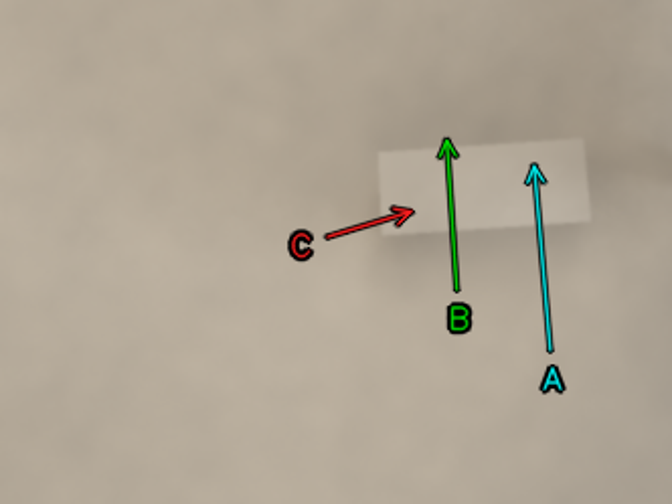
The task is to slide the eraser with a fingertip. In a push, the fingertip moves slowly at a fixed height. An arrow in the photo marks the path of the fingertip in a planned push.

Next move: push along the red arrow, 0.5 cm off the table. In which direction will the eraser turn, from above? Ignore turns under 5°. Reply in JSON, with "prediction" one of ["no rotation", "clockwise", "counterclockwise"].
{"prediction": "no rotation"}
